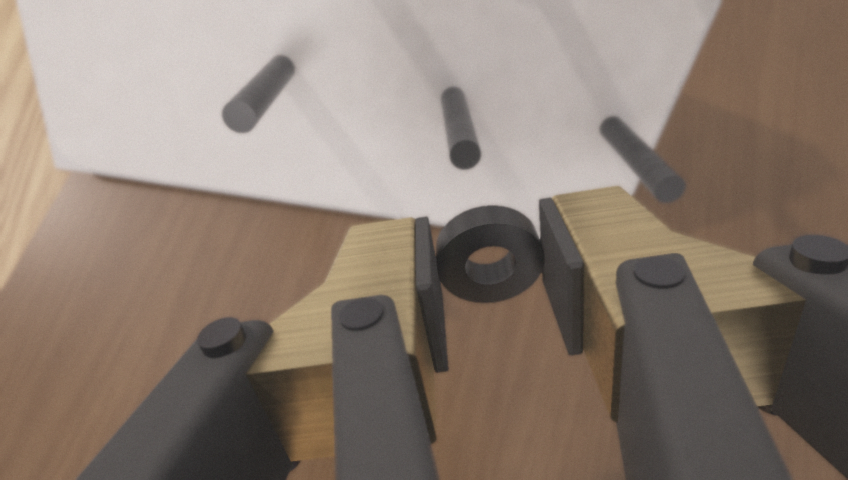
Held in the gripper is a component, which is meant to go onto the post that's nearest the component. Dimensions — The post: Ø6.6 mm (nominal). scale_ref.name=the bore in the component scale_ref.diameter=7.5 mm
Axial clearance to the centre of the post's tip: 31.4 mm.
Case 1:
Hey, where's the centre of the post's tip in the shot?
[465, 155]
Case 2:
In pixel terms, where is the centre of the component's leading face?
[486, 245]
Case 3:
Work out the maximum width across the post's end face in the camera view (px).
33
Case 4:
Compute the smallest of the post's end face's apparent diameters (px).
30
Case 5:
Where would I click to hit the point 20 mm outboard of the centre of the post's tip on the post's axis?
[475, 201]
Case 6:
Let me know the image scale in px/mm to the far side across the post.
4.5
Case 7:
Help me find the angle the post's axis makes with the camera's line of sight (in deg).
24
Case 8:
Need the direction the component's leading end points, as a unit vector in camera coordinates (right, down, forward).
[-0.03, -0.64, 0.77]
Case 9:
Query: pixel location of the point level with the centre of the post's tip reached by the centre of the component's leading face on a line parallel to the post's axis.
[467, 161]
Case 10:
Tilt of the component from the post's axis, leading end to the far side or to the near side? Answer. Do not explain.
Near side
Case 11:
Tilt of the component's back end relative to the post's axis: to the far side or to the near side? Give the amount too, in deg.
7° to the far side
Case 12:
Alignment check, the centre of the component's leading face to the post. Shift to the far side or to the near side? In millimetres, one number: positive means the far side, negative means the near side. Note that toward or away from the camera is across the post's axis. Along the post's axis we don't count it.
-1.5
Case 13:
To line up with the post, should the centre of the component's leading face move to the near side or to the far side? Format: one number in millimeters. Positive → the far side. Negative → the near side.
-1.5
